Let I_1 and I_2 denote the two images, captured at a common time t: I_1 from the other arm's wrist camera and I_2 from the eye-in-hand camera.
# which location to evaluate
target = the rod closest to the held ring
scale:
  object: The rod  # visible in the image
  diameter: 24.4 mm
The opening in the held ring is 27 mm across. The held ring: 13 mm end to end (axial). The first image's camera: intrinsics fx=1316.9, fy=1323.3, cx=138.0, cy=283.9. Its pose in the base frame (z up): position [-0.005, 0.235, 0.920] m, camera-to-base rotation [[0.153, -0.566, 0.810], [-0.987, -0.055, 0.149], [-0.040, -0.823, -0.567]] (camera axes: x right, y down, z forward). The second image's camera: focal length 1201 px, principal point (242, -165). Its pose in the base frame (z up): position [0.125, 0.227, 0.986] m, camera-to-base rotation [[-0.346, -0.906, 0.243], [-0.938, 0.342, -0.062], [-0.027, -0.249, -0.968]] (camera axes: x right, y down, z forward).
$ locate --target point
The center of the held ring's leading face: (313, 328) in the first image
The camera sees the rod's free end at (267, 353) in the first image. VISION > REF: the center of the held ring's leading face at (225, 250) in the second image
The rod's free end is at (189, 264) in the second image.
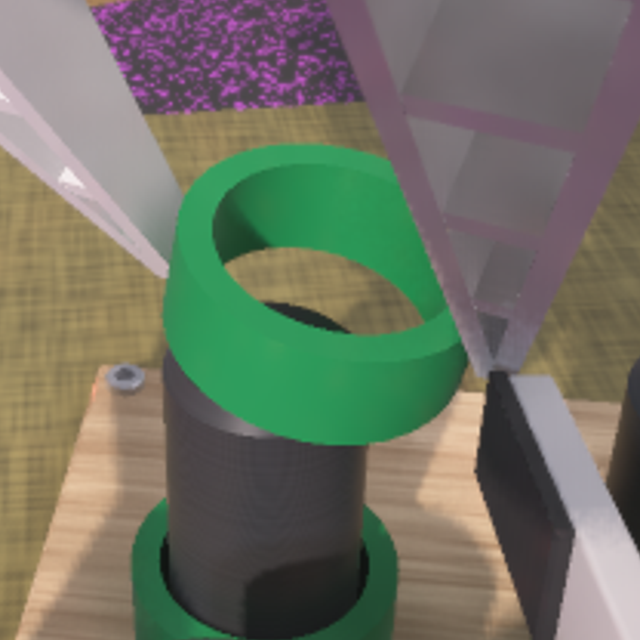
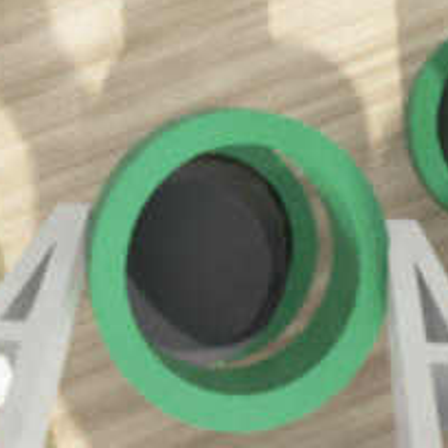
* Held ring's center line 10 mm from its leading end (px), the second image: (240, 263)
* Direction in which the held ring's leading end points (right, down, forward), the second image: [-0.18, 0.19, 0.97]
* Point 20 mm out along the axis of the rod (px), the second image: (177, 282)
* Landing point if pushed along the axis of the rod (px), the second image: (226, 248)
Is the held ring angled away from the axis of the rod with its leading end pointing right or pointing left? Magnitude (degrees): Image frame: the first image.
Left, 10 deg
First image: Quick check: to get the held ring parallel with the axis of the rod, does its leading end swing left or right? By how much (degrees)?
Right, 10 deg
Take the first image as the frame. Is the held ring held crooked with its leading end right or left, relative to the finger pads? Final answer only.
Left
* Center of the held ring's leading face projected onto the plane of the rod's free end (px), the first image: (311, 354)
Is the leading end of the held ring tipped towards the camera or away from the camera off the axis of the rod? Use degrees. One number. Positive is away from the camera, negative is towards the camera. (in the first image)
+8
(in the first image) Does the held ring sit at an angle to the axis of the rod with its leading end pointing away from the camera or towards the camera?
Away
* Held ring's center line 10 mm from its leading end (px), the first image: (332, 262)
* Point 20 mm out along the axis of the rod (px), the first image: (270, 203)
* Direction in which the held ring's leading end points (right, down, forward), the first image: [-0.11, 0.72, 0.68]
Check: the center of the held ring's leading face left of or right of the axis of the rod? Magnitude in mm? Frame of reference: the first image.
Right, 5.0 mm
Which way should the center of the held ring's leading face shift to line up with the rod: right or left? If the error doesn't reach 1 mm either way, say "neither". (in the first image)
Left
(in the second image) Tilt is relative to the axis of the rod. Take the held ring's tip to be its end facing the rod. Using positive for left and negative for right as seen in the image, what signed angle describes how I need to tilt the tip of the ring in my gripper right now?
-12°
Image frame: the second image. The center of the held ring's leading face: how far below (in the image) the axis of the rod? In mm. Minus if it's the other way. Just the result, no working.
-2.0
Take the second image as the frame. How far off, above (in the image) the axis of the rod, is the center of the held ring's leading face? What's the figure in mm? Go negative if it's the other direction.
+2.0
